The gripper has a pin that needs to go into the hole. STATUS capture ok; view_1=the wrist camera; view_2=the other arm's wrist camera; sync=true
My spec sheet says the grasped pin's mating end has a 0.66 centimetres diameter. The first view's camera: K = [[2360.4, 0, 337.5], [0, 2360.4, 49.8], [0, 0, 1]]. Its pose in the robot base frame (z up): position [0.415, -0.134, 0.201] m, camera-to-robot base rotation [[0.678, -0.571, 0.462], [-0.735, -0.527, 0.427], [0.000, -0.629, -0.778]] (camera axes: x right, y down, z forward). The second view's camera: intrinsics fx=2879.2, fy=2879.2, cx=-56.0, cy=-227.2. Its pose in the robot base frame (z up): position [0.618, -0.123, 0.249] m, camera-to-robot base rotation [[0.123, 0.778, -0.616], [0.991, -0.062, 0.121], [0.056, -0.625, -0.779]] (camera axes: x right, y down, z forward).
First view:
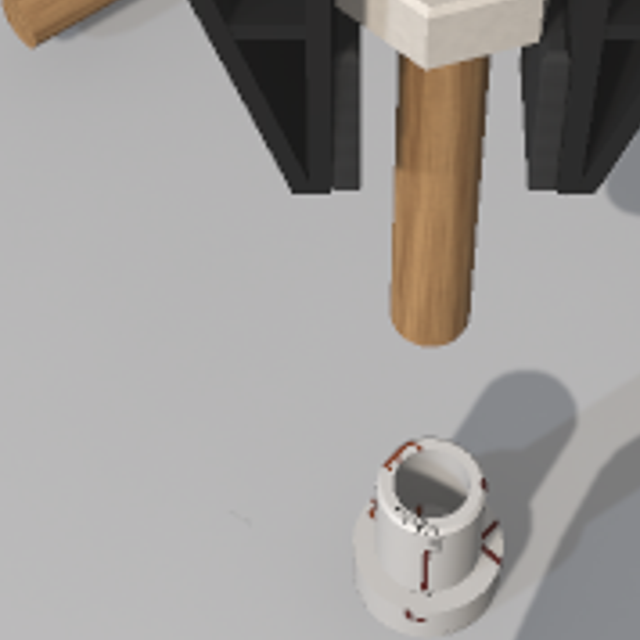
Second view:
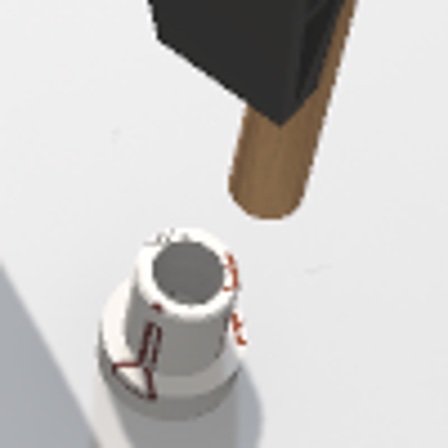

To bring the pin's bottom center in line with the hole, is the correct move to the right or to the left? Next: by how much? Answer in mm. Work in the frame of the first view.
1.0 mm right

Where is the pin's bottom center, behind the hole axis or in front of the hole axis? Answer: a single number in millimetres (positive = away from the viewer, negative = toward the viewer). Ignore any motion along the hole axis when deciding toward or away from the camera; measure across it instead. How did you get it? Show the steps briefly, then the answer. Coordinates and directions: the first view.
The first view: bottom at (430, 312), hole at (431, 483)
The second view: bottom at (266, 186), hole at (188, 272)
Let g be the gap along the axis, d the offset away from the first view's camera, and s the offset to the right in the first view
s ≈ -1.0 mm
In the first view it looks 13.8 mm out along the axis: 0.48 g + 0.88 d = 13.8
In the second view it looks 8.7 mm out along the axis: 0.5 g - 0.42 d - 0.76 s = 8.7
Solving: g = 19.9 mm, d = 4.8 mm
Final answer: 4.8
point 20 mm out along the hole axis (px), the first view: (439, 363)
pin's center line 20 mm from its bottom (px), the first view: (437, 172)
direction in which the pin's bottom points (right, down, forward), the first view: [0.00, 0.62, 0.79]
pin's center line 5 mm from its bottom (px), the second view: (274, 155)
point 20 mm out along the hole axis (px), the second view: (216, 159)
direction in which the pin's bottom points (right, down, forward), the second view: [-0.05, 0.63, 0.77]
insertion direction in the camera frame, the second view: [-0.06, 0.62, 0.78]
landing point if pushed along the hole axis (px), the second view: (235, 299)
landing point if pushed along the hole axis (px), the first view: (423, 435)

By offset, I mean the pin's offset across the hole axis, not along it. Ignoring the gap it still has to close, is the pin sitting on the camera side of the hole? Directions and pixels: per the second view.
Yes
